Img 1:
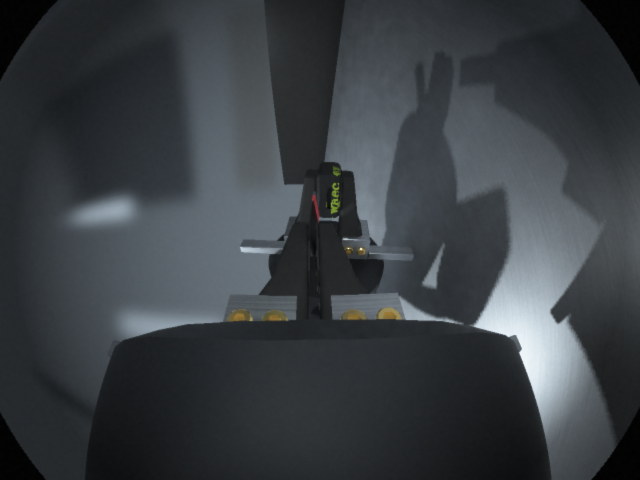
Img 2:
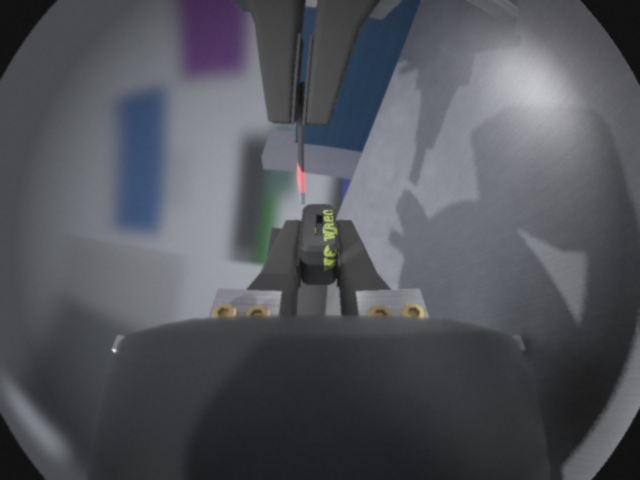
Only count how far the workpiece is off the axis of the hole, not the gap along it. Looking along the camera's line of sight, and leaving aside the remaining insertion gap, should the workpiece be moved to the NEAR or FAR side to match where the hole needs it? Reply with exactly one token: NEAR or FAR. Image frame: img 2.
NEAR
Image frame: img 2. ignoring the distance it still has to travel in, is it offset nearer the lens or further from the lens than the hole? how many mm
further from the lens, 2.9 mm
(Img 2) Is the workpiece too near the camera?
No
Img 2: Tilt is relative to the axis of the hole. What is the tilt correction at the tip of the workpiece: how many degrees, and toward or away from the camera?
3° away from the camera
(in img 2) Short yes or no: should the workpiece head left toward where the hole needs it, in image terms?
No
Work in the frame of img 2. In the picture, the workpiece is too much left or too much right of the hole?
Too much left
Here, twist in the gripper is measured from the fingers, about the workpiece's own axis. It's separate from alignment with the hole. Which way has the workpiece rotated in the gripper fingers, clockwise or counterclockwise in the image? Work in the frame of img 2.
Counterclockwise
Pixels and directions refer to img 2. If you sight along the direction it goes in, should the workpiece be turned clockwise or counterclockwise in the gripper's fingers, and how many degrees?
Clockwise, 10 degrees
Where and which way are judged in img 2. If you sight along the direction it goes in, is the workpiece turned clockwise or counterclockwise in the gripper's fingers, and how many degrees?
Counterclockwise, 10 degrees
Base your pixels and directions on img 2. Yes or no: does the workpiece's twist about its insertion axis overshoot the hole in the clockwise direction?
No
